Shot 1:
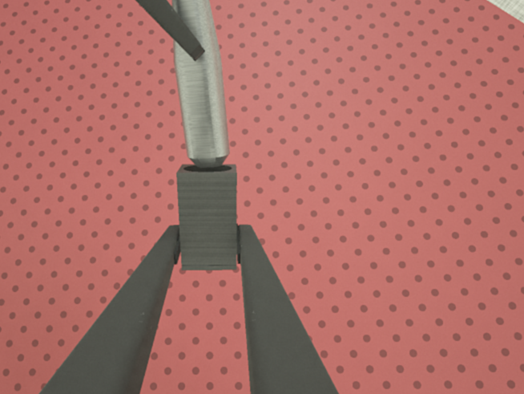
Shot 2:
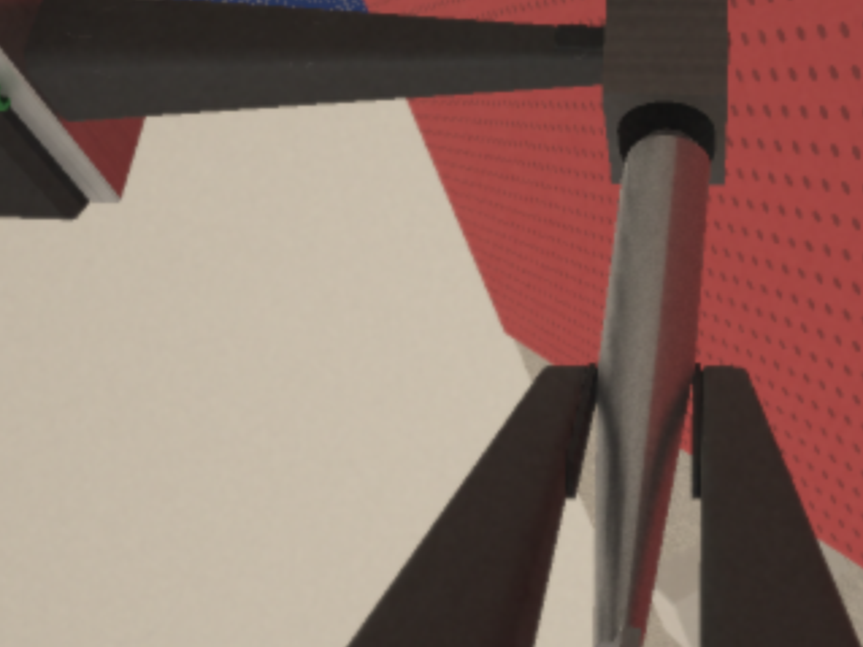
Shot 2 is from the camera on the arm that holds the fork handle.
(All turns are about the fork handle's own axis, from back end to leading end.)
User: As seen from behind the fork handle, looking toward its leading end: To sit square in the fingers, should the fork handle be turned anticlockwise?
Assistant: yes
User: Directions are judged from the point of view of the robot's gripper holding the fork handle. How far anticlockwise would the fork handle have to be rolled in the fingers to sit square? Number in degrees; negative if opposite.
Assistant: 13
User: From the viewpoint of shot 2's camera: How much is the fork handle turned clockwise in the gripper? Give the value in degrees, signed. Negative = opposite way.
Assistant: 13
